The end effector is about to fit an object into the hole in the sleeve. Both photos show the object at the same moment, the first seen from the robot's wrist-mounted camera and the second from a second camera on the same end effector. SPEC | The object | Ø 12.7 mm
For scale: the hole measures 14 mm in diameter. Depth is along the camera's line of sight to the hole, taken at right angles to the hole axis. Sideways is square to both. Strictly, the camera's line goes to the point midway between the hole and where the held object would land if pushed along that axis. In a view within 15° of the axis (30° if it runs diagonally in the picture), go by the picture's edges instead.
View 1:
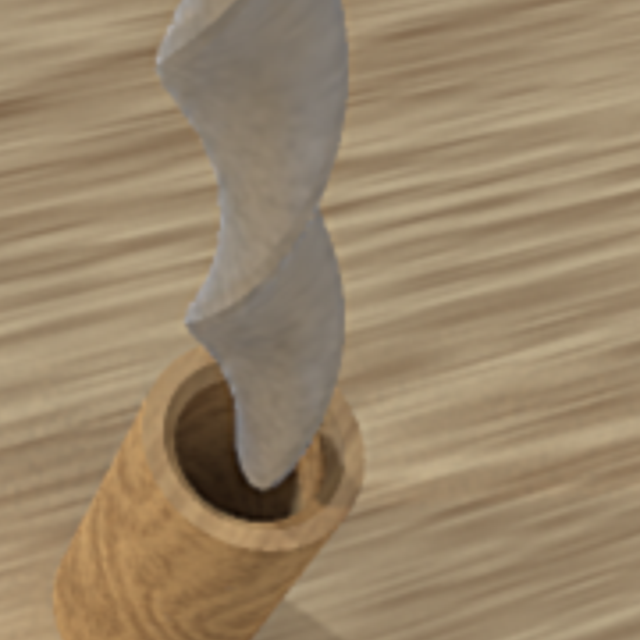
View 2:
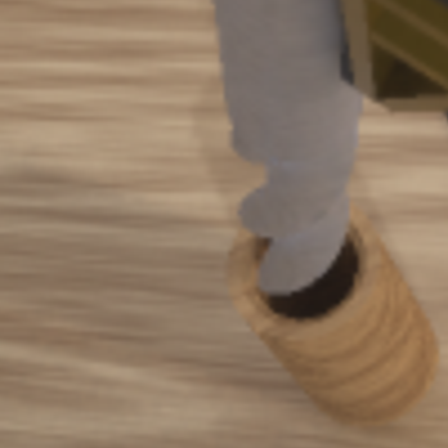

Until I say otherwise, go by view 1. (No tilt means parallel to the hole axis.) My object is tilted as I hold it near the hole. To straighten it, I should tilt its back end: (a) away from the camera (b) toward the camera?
a

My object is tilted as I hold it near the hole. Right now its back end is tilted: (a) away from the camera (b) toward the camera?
b

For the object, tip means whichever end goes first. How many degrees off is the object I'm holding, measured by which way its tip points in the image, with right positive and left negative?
16°

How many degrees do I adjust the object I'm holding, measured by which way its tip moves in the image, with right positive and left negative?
-16°
